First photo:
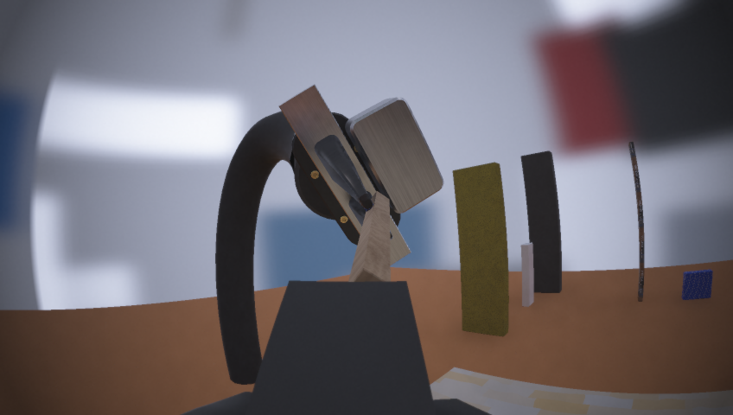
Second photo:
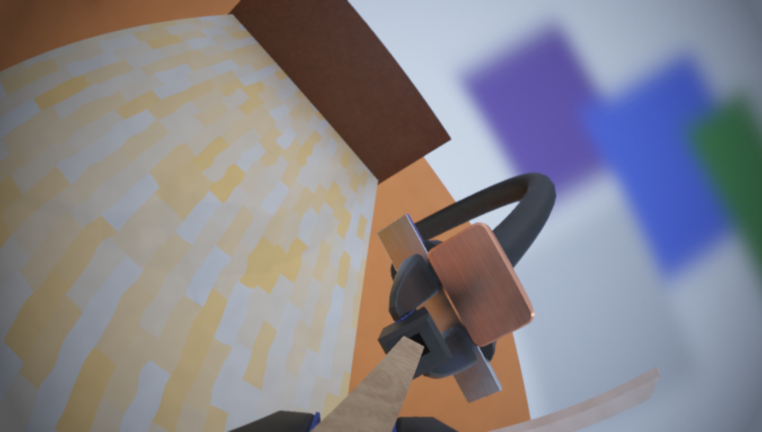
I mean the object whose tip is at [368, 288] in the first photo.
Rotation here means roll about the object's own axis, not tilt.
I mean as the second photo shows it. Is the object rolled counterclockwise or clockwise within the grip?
clockwise
